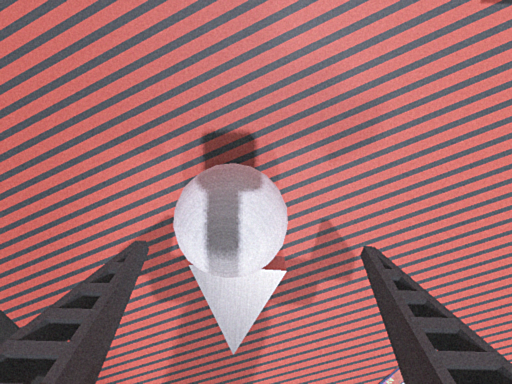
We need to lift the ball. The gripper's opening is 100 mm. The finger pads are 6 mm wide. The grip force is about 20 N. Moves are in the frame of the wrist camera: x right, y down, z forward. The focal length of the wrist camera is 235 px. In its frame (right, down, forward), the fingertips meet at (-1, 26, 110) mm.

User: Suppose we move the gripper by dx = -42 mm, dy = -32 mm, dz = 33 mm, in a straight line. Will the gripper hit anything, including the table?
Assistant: Yes.

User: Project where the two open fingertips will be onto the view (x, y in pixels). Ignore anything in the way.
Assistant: (102, 180) and (267, 184)

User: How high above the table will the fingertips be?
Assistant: 14 mm

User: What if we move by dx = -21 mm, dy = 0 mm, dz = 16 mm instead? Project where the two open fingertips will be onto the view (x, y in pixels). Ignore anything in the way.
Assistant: (122, 238) and (308, 242)

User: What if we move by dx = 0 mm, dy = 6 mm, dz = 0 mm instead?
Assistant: (147, 258) and (361, 263)

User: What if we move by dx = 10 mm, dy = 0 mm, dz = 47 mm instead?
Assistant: (194, 229) and (344, 233)

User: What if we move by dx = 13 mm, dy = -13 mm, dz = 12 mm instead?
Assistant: (184, 215) and (377, 220)

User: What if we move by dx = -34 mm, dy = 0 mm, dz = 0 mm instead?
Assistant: (75, 245) and (289, 250)

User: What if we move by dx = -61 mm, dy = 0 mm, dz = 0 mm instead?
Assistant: (17, 245) and (231, 250)
